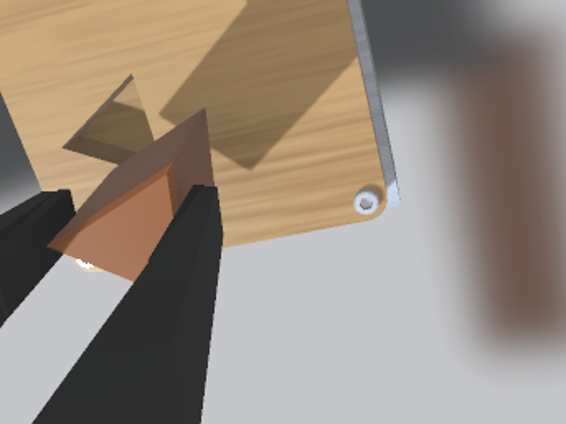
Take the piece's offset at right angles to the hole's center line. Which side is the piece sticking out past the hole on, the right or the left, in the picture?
right

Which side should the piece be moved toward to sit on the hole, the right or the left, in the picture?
left

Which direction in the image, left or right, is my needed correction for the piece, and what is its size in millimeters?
Left, 17 mm

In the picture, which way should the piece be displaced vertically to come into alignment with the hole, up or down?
Up

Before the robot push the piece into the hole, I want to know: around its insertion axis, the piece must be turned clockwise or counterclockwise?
Counterclockwise

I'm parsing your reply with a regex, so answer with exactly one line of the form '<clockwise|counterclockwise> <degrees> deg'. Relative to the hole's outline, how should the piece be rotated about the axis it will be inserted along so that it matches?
counterclockwise 10 deg

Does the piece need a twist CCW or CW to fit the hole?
It needs a 10° twist CCW.

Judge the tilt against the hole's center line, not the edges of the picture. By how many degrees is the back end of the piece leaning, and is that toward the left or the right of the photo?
6°, toward the right.

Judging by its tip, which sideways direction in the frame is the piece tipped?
Left
